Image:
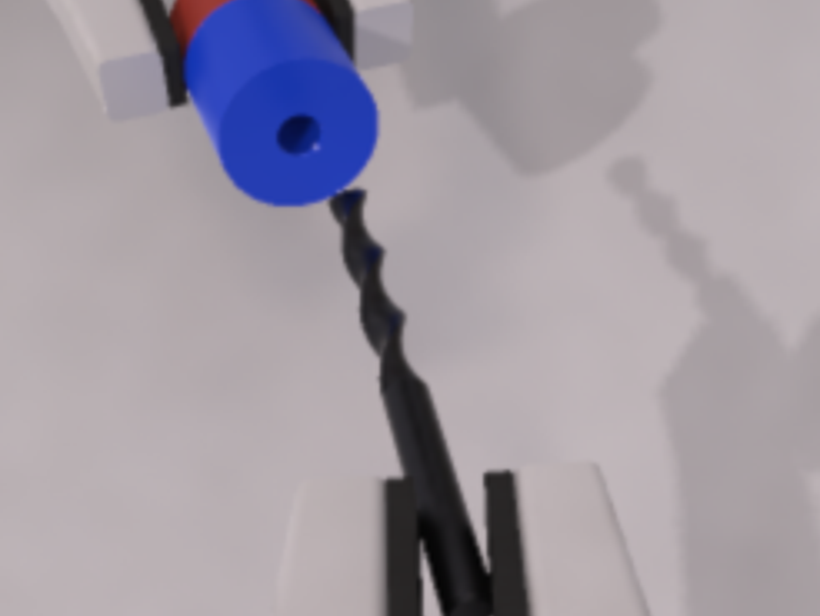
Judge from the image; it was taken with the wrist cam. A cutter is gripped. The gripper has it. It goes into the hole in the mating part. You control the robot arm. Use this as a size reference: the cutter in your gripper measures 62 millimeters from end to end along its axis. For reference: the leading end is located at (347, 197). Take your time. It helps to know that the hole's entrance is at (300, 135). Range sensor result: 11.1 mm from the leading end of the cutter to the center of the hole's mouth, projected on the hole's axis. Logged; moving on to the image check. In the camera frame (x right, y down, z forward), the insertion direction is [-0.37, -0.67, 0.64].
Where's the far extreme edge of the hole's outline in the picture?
(309, 152)

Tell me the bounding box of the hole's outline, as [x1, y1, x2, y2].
[278, 115, 321, 155]

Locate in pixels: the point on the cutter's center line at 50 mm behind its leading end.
(439, 509)

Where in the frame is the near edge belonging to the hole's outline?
(290, 118)

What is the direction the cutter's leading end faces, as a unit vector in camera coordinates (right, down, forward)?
[-0.24, -0.68, 0.69]

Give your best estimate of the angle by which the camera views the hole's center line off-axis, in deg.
34 degrees

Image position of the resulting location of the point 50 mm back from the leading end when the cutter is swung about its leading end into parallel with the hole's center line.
(517, 504)

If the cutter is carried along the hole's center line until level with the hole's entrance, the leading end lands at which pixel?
(319, 146)

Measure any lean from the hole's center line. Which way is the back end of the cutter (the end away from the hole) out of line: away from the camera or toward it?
Toward it

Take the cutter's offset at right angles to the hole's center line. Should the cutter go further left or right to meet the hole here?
left

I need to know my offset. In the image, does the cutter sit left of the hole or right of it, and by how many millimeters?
Right of it, 1 mm

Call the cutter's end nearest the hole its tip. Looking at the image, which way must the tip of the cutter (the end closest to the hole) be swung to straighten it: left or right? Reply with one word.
left

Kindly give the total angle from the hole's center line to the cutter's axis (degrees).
8 degrees
